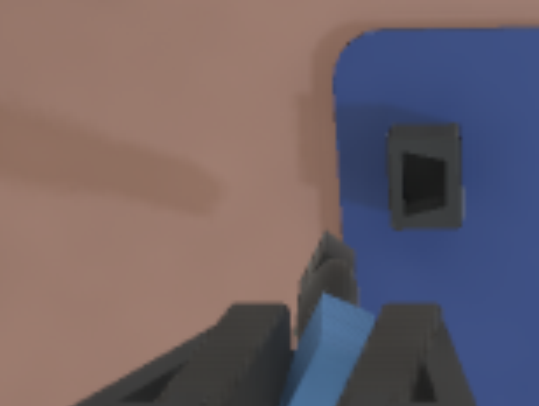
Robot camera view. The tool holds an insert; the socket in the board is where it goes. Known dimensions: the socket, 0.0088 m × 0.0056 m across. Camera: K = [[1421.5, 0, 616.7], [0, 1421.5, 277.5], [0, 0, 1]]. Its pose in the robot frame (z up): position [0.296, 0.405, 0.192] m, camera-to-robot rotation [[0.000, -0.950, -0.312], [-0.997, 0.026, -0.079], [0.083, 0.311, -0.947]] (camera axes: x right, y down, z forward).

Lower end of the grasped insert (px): [329, 261]
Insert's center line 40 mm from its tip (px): [323, 378]
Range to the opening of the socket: 18.7 cm
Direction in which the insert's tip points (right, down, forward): [-0.17, -0.31, 0.94]

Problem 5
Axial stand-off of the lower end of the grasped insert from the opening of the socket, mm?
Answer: Can't tell exactly from nearly end-on: about 0 to 14 mm. A look from the side would settle it.
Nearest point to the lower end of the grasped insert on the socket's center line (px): [422, 192]
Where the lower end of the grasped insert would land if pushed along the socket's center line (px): [333, 251]

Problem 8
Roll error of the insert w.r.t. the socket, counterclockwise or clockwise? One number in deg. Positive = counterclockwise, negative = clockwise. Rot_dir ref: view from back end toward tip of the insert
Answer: -28

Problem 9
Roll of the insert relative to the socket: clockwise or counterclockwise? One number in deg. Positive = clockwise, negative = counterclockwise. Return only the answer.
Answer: 28

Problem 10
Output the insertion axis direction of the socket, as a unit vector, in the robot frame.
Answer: [0.00, 0.00, -1.00]

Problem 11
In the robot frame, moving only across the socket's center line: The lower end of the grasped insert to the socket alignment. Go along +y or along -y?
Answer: -y

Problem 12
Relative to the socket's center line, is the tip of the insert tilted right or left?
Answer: Left

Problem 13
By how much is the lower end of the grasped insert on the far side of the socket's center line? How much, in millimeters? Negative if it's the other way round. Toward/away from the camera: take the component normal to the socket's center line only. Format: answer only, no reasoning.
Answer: 12.3

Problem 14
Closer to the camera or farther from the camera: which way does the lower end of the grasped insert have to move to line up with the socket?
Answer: Closer

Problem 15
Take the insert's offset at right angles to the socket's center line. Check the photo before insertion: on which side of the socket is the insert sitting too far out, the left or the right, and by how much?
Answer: The left, 9.0 mm

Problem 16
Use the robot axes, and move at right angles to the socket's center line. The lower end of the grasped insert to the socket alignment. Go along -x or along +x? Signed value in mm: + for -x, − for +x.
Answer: -8.9

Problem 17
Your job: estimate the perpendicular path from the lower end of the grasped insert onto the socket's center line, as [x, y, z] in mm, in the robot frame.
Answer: [8.9, -12.3, 0.0]
